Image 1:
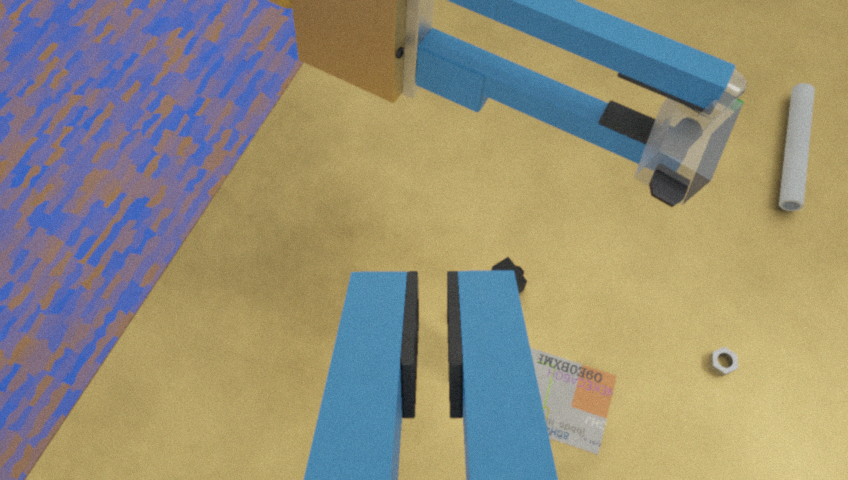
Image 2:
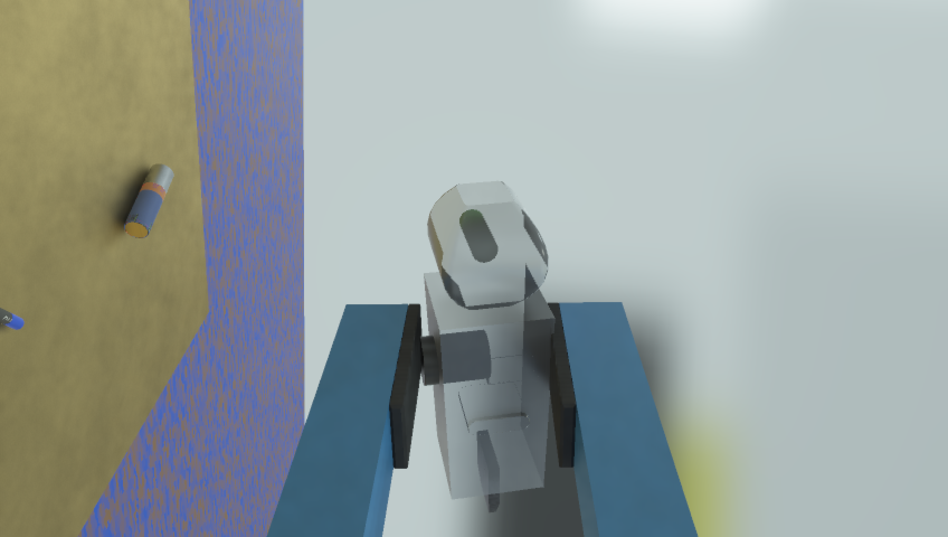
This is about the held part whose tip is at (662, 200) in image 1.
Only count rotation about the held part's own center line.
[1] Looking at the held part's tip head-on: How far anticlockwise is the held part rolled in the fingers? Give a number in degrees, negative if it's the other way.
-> -11.0

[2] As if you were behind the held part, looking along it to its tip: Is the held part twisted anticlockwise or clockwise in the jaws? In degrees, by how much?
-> anticlockwise, 11.0°
